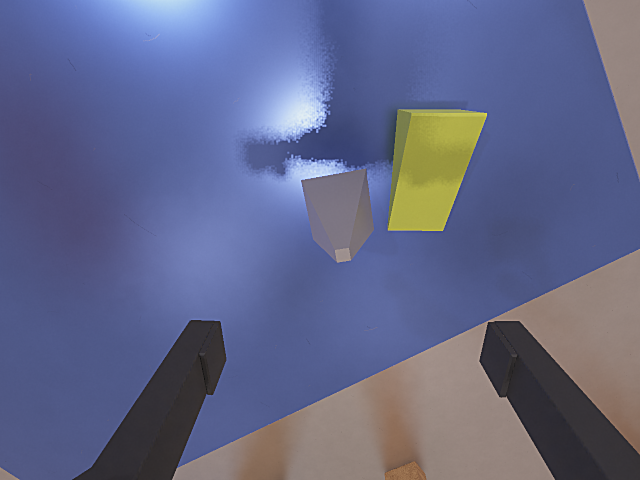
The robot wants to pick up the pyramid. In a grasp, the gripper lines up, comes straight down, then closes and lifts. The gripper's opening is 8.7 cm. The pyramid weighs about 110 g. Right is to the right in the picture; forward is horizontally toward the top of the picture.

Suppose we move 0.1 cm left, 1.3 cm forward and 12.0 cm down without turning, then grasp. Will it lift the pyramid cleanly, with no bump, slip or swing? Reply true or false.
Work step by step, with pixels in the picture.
Open fingertips: [272, 201] and [407, 200]
Their height above the table: 7.5 cm
Way in: clear.
Between the pads: nothing. They close 0.8 cm to the side of it.
Answer: false
